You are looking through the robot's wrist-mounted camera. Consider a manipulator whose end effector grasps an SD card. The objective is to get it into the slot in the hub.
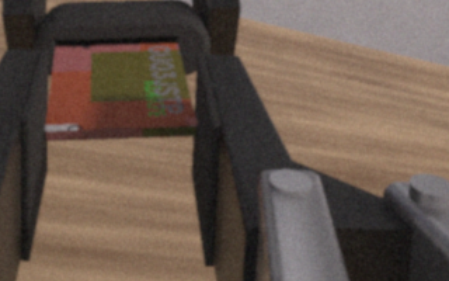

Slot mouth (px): (115, 45)
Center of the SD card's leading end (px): (116, 49)
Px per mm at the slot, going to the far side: 4.9
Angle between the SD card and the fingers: 4°
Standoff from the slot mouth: 0.3 cm
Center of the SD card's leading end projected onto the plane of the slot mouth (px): (116, 45)

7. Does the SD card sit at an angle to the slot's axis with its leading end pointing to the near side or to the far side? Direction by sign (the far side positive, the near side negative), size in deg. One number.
-8

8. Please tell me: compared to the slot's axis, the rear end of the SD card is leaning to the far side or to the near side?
Far side

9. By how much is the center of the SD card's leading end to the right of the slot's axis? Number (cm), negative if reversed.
0.0

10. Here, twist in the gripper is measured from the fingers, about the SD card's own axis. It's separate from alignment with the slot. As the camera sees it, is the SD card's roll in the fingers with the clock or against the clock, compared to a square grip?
against the clock

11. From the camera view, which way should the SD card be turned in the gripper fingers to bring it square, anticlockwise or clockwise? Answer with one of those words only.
clockwise

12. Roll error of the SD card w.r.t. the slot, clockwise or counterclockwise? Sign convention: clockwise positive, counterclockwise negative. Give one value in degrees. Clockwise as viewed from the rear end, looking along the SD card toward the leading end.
0
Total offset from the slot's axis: 0.0 cm
